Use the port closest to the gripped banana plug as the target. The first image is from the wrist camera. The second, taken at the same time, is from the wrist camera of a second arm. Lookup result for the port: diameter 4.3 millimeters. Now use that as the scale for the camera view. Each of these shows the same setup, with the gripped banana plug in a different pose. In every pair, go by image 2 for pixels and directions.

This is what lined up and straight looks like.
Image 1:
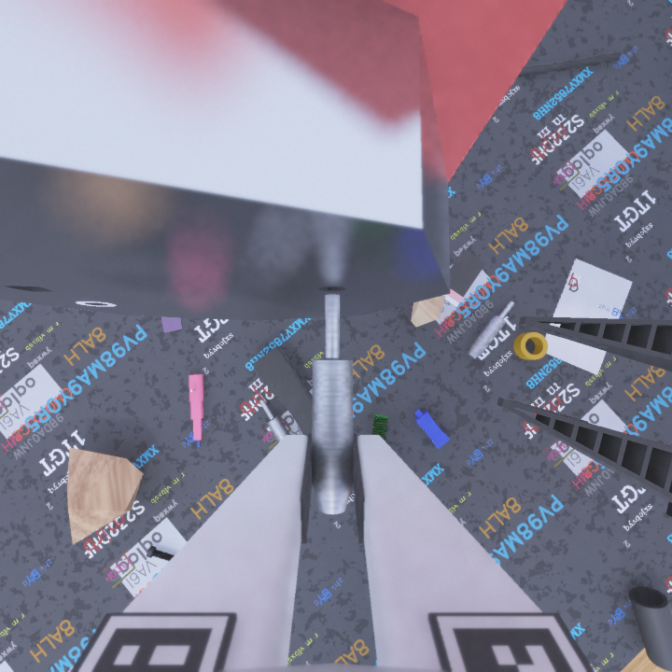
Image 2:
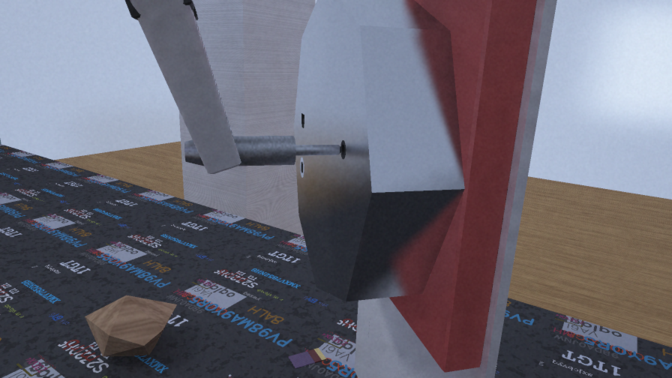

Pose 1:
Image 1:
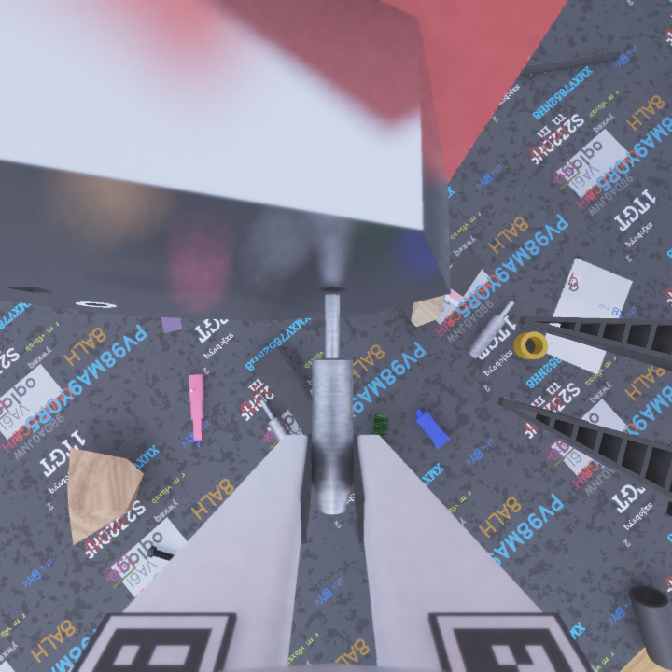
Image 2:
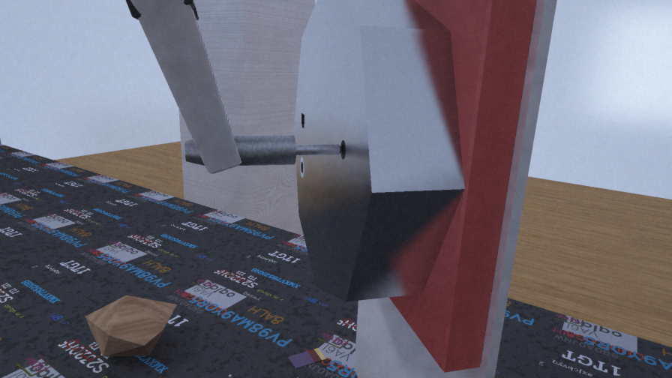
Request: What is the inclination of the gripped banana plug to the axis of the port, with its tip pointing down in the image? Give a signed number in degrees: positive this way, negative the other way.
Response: 0

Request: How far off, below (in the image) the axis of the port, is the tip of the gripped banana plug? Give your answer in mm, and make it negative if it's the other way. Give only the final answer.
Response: -0.1

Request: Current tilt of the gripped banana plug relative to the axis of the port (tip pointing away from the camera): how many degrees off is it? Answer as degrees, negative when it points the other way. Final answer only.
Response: 0
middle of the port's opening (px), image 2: [343, 149]
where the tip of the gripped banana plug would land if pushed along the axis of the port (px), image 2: [343, 149]
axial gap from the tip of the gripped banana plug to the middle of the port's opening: 1.2 mm

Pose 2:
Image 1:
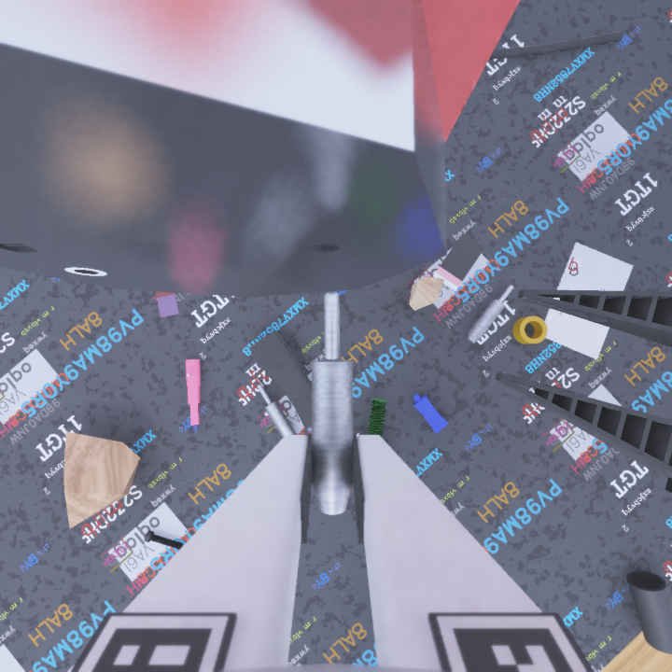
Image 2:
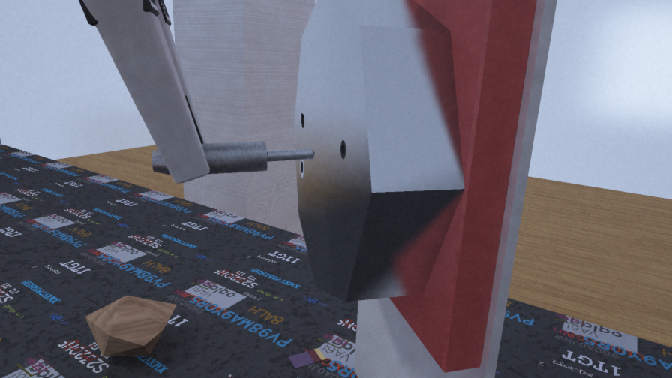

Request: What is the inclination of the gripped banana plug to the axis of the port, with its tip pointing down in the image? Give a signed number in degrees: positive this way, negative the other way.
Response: -2

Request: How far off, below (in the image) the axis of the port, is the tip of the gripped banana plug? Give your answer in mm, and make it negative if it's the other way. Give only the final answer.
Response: 1.4

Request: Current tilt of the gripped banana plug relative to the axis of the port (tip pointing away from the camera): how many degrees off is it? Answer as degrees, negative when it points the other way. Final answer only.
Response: 0
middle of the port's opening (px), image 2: [343, 149]
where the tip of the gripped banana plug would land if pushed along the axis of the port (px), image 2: [344, 153]
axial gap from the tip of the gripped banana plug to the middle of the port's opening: 11.9 mm

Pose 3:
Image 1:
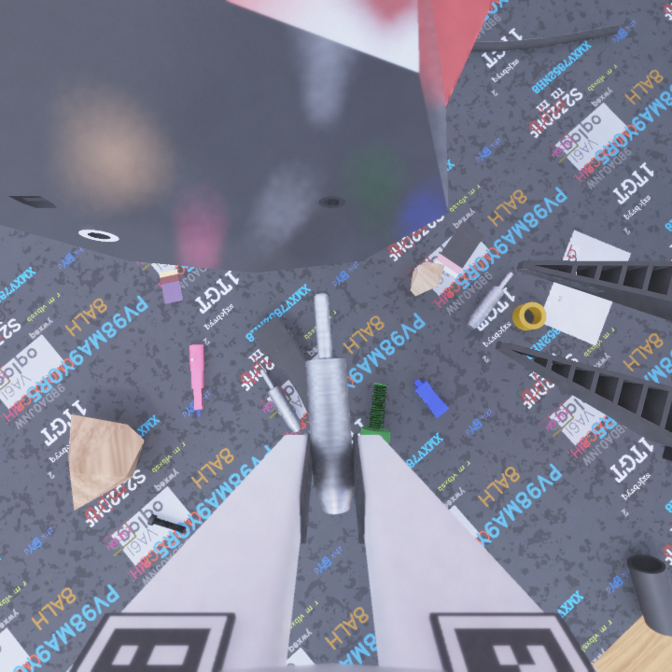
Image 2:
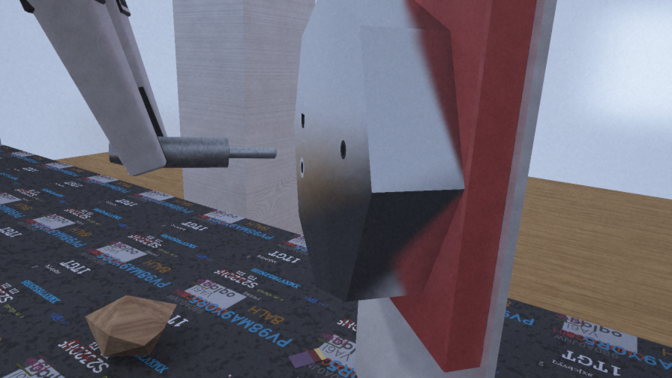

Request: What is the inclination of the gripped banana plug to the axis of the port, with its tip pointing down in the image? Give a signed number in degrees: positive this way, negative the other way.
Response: 1

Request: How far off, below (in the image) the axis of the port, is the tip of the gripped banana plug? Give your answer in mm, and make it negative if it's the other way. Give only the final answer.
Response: 1.0

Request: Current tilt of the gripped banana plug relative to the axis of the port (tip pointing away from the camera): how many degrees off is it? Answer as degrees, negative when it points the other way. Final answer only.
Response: 5
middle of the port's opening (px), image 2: [343, 149]
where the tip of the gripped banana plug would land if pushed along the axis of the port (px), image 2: [340, 152]
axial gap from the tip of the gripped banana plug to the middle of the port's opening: 25.5 mm
